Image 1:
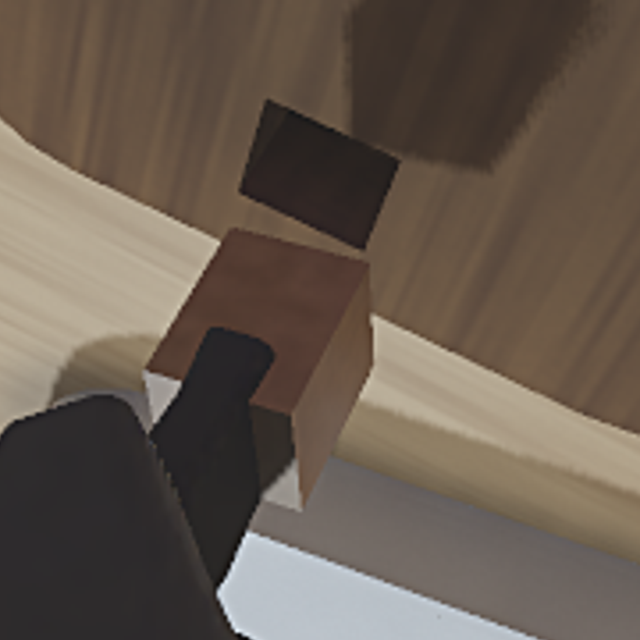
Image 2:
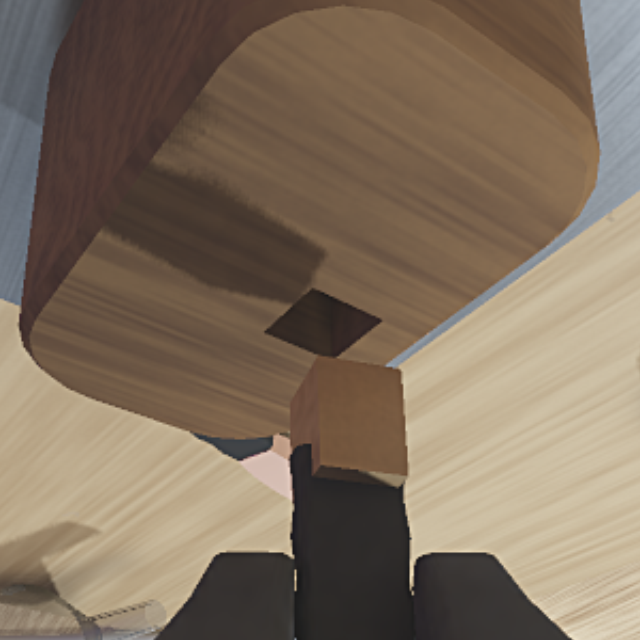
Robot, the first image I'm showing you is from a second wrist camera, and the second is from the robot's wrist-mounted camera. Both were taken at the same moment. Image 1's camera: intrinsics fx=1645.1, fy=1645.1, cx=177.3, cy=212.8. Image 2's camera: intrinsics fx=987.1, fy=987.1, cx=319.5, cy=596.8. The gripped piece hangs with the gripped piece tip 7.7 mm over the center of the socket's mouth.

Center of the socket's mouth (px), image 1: x=316, y=177
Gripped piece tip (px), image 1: x=305, y=292
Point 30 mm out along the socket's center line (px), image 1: x=72, y=594
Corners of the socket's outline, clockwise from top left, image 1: x=266, y=97, x=401, y=160, x=363, y=252, x=237, y=192
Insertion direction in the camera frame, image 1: [0.42, -0.65, 0.63]
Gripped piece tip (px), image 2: x=344, y=384
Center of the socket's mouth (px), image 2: x=322, y=326
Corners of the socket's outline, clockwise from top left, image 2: x=263, y=332, x=312, y=287, x=383, y=320, x=332, y=361
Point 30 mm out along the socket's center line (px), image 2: x=324, y=622
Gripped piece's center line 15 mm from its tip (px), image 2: x=351, y=535
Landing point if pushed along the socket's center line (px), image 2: x=343, y=314
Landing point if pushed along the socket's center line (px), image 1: x=355, y=201
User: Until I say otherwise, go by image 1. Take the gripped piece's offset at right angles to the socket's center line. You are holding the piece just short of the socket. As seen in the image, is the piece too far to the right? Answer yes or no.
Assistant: Yes
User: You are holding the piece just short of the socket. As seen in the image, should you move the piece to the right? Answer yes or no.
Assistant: No
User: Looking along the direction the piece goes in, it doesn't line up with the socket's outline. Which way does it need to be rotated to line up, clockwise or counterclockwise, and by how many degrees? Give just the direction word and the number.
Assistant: clockwise 17
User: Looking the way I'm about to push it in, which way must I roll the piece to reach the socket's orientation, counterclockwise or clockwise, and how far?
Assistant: Clockwise, 17°.
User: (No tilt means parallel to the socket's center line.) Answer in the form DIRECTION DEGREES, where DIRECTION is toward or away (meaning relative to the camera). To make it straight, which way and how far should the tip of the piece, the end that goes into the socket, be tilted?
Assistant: away 2
